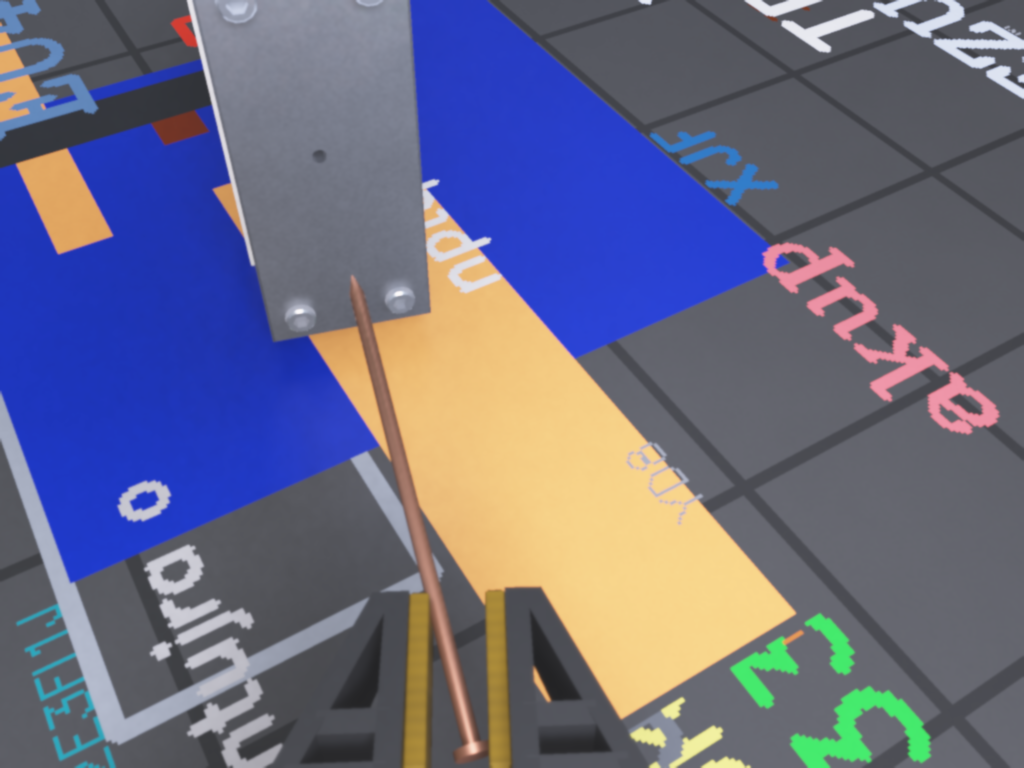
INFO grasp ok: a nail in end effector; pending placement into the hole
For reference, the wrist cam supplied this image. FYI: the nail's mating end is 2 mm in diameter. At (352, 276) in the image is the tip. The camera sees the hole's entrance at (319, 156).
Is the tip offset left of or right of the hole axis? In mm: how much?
Right, 0.3 mm
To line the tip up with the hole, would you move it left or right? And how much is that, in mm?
Left, 0.3 mm
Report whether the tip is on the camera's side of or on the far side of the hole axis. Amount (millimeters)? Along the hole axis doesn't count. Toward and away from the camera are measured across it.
Camera's side, 0.6 mm
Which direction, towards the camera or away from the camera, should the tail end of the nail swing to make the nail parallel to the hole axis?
Towards
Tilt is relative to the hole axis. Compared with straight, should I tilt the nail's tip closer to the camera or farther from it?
Farther from the camera.
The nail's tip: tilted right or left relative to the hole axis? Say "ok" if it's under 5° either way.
ok
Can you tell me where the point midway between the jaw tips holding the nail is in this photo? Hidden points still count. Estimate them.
(458, 612)
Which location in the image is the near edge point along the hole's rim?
(318, 150)
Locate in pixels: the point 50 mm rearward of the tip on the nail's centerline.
(444, 635)
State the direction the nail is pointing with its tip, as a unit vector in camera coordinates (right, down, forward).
[-0.27, -0.84, 0.47]
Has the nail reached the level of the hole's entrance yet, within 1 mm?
No
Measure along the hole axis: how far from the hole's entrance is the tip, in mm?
28.1 mm
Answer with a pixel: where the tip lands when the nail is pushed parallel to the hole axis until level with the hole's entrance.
(320, 152)
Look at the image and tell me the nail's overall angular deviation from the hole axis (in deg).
11.2°
